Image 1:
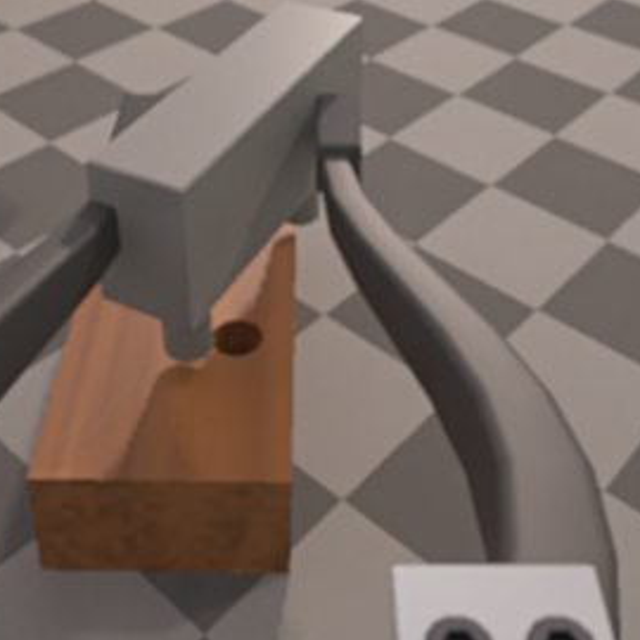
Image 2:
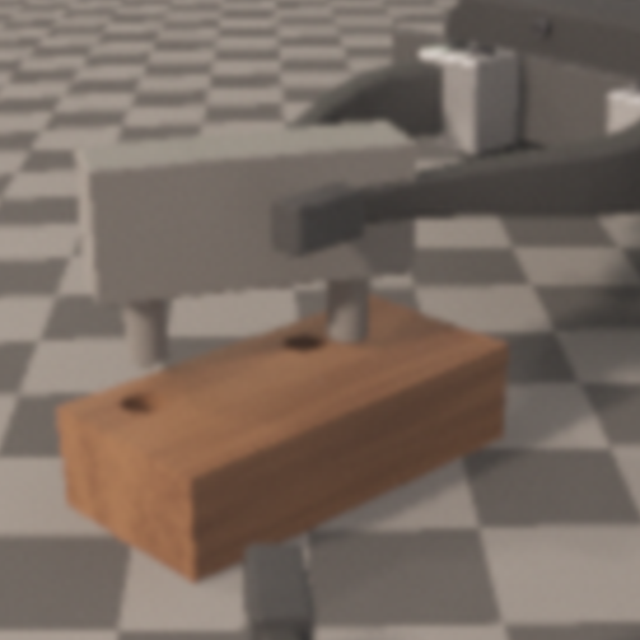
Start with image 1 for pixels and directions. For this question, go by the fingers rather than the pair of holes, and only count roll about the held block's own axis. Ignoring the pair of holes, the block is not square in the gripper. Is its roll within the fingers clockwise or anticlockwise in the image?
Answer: Clockwise
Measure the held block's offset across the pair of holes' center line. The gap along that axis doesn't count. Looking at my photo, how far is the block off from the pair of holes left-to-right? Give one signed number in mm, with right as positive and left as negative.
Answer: +0.9 mm
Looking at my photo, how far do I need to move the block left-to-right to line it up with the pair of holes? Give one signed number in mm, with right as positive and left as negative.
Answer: -0.9 mm
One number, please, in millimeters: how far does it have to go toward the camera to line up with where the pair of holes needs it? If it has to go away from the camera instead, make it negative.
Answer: -7.0 mm
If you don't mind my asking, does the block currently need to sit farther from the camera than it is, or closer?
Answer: farther
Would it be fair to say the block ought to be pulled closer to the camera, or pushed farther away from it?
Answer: pushed
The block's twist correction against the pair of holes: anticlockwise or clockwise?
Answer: The twist correction is anticlockwise.
